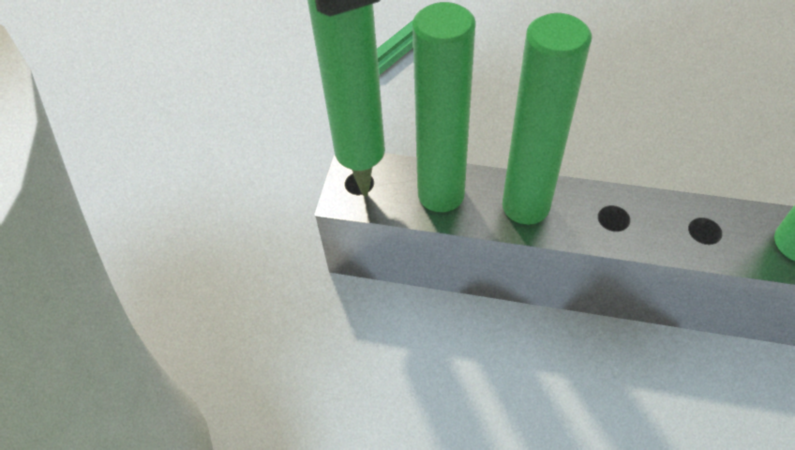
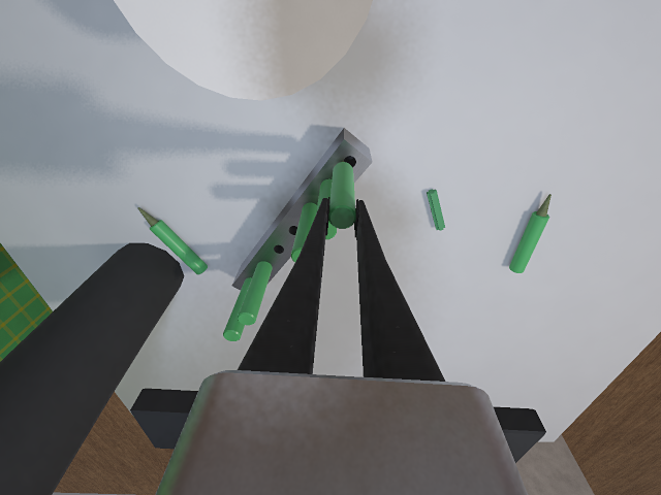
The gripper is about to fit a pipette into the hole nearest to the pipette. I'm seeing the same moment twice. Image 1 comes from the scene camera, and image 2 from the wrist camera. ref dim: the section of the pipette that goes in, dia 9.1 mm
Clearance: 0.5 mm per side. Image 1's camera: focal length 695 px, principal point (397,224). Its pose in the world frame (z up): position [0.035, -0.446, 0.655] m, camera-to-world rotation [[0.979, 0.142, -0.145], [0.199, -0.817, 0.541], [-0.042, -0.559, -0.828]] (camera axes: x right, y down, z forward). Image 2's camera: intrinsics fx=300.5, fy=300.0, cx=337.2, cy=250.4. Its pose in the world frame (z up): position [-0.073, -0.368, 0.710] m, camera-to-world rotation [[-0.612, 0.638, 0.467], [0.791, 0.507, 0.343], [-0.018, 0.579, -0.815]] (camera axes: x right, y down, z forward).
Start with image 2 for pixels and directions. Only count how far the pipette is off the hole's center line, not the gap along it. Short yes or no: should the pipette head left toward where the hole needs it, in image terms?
No
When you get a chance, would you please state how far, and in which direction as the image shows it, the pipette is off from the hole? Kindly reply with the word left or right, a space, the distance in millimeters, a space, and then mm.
left 5 mm
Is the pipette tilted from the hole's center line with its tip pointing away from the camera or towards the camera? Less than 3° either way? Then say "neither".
neither
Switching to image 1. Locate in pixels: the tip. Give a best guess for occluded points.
(365,194)
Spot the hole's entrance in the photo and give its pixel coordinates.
(359,183)
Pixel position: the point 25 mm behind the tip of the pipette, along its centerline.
(358,144)
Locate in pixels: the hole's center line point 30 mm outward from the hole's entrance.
(350,120)
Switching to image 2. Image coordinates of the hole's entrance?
(349,162)
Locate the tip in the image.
(343,161)
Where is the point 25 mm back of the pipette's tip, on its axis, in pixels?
(343,173)
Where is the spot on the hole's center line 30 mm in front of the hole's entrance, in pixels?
(350,176)
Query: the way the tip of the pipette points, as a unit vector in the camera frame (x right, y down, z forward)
[0.02, -0.58, 0.81]
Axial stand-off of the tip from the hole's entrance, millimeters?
0 mm
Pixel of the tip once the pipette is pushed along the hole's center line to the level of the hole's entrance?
(343,161)
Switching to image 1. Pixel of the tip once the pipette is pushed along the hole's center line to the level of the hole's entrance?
(365,195)
